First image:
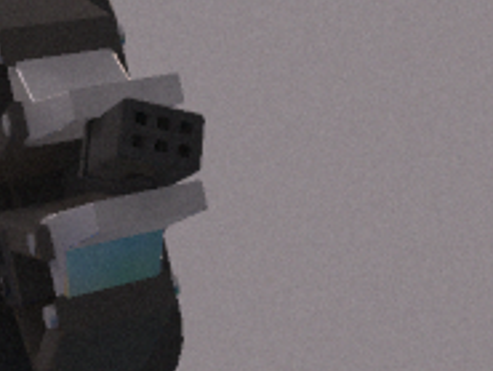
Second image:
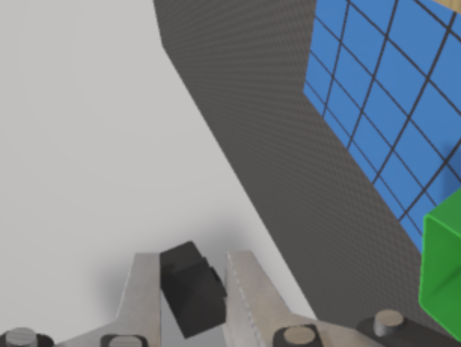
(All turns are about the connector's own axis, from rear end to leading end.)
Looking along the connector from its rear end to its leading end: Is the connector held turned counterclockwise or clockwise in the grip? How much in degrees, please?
counterclockwise, 21 deg
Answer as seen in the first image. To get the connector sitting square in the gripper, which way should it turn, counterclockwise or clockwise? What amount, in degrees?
counterclockwise, 21 deg
